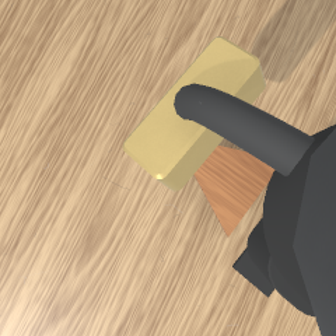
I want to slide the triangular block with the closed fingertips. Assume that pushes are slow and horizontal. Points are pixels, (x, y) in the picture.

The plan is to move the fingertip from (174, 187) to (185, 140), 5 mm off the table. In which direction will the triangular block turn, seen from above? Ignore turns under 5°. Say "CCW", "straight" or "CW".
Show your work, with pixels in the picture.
In the picture, it goes mostly up.
The center of mass is at (226, 177).
The push's line passes left of the center of mass.
Pushing up, left of the center of mass, turns it clockwise.
Answer: CW
